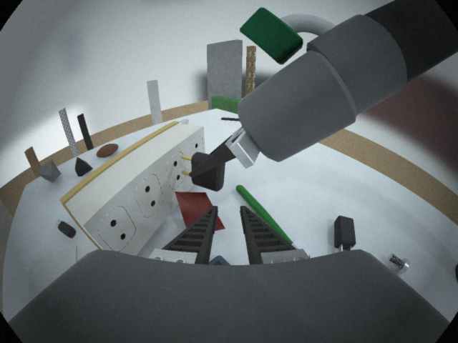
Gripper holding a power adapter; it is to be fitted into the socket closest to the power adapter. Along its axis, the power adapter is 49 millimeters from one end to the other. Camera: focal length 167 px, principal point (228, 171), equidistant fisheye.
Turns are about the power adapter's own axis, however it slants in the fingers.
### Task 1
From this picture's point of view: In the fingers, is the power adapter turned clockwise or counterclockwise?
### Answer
clockwise
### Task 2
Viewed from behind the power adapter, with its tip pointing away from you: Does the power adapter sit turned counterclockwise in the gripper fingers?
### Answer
no
